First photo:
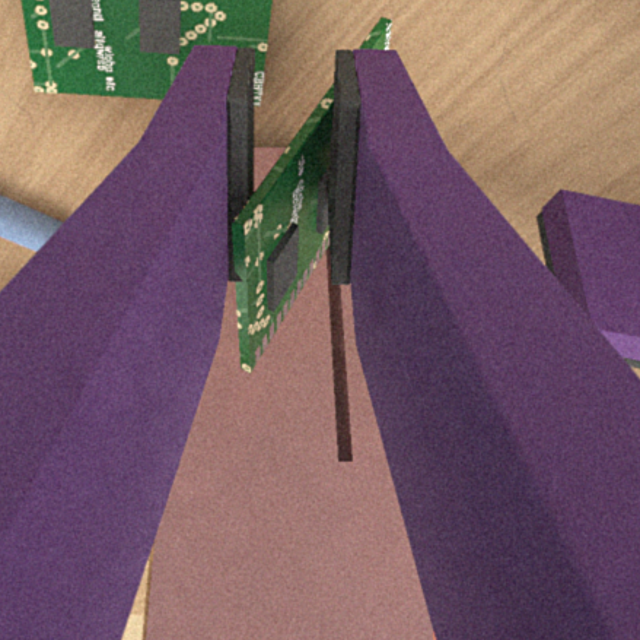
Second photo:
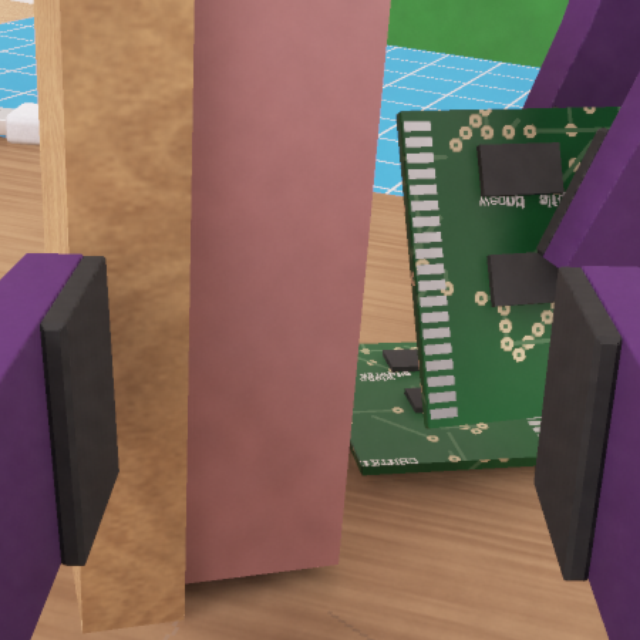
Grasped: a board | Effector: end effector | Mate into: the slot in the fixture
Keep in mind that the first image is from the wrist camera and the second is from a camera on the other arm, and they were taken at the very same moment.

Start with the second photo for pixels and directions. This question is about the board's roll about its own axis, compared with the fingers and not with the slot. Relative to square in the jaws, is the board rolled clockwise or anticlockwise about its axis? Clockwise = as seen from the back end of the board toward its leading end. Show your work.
Across its leading end, its midline runs from (397,113) to (426,427)
Square in the fingers, that would run from (426,111) to (398,410)
So it's rolled about 27° clockwise
So: clockwise

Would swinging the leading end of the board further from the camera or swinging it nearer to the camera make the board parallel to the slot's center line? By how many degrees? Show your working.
Leading end at (411,270)
10 mm back along its center line: (484,265)
If it were straight, that would be at (485,266)
The difference has a component of 0.4 px further from the camera
At about 3.39 px/mm, that's 0.4 / 3.39 = 0.1 mm
Its back end leans asin(0.1 / 10) = 1° that way, so its leading end points nearer to the camera
So: 1° further

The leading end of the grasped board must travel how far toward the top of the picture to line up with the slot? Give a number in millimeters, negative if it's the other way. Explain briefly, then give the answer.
Leading end at (411,270), slot at (339,247)
Gap along the axis ≈ 11.3 mm
Pushed straight in, it lands at (325,274)
Its miss has a component of 26.0 px toward the bottom of the picture
Scale that way ≈ 8.4 px/mm
Offset = 26.0 / 8.4 = 3.1 mm
So: +3.1

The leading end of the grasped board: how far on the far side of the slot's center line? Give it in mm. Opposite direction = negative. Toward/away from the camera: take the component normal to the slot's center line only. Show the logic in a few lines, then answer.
The second photo: leading end at (411,270), slot at (339,247)
The first photo: leading end at (311,263), slot at (337,332)
Let g be the gap along the axis, d the offset away from the second photo's camera, and s the offset downward in the second photo
s ≈ 3.1 mm
In the second photo it looks 8.9 mm out along the axis: 0.95 g - 0.31 d = 8.9
In the first photo it looks -5.2 mm across the axis (right is positive): -0.98 d + 0.21 s = -5.2
Solving: g = 11.3 mm, d = 6.0 mm
So: +6.0

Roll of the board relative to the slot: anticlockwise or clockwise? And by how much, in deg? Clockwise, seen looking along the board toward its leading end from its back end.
29° clockwise
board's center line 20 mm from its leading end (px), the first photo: (316,179)
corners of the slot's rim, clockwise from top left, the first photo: (324,227), (336,228), (352,462), (338,462)
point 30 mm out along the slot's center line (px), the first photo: (353,216)
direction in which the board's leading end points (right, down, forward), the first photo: [0.00, 0.69, 0.73]
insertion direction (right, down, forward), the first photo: [-0.01, 0.69, 0.73]
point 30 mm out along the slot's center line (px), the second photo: (569,237)
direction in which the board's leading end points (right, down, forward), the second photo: [-0.96, 0.08, -0.28]
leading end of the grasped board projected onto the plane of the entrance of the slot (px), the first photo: (308,303)

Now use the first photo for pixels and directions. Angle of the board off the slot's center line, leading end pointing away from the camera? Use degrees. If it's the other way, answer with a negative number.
0
